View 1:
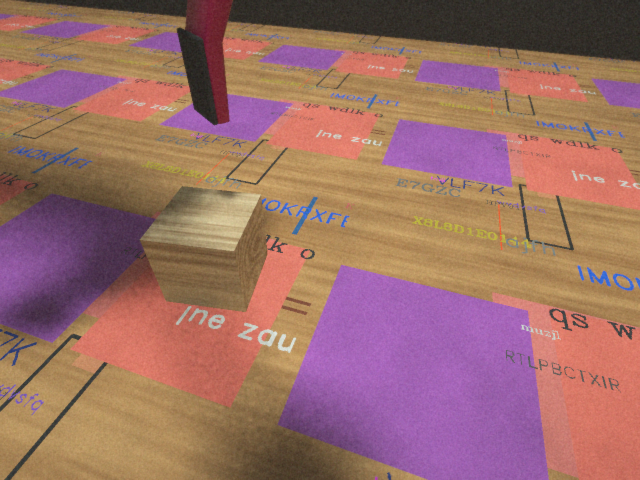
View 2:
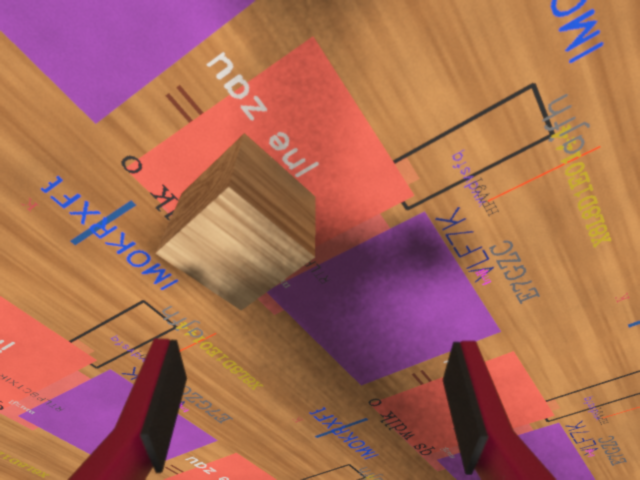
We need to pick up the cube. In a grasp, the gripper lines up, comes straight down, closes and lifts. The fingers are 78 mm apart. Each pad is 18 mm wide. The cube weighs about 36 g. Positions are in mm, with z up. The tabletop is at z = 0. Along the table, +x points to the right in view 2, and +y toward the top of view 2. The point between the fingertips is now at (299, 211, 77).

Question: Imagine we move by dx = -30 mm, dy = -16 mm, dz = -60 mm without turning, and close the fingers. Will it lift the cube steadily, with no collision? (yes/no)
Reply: no

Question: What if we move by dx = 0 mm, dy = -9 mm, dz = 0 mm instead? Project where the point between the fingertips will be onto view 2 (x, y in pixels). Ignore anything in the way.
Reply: (315, 379)

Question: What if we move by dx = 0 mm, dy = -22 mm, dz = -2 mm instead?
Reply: (314, 397)
